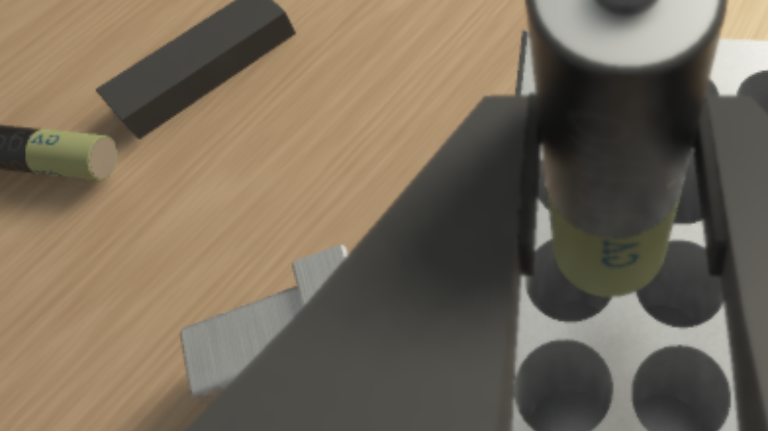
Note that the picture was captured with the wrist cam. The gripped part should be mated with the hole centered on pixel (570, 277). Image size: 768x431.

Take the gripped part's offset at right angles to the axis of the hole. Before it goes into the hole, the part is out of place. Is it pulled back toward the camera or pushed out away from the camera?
Pulled back
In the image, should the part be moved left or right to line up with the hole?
Left
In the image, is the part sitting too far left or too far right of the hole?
Right
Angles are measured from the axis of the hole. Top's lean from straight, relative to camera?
3° toward the camera.
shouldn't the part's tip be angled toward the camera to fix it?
yes
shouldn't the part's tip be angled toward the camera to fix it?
yes
